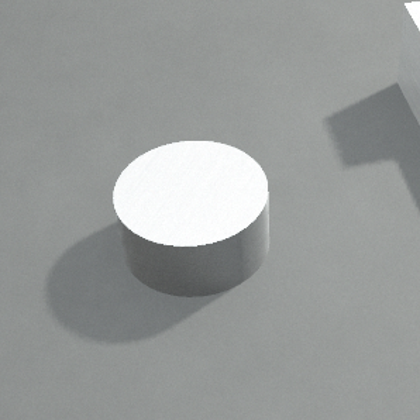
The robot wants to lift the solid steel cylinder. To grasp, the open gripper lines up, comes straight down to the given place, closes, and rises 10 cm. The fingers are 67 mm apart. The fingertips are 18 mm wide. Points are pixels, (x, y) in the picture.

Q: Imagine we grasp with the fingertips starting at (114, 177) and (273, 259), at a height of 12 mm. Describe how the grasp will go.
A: It's held firmly, and lifts cleanly.
